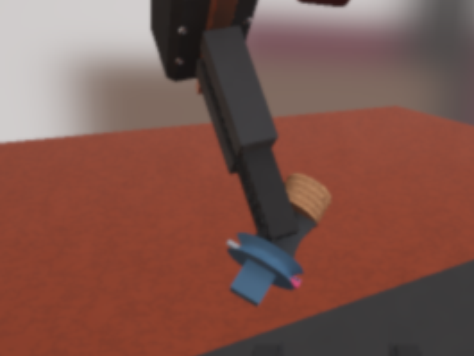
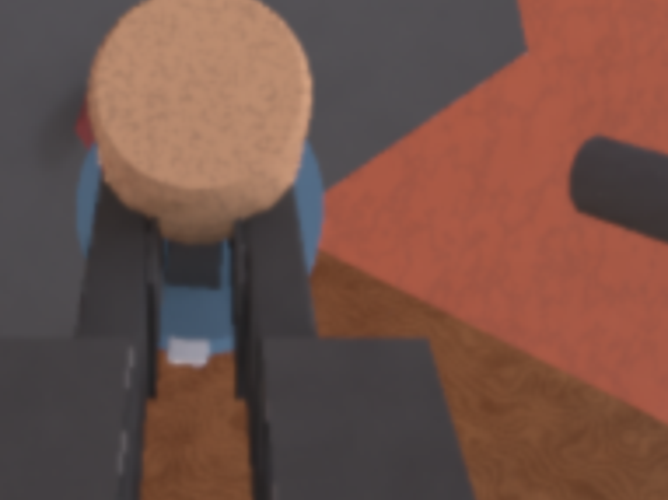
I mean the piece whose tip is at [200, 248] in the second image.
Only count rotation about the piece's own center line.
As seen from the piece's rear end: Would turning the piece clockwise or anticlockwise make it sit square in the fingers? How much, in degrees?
Anticlockwise, 5°
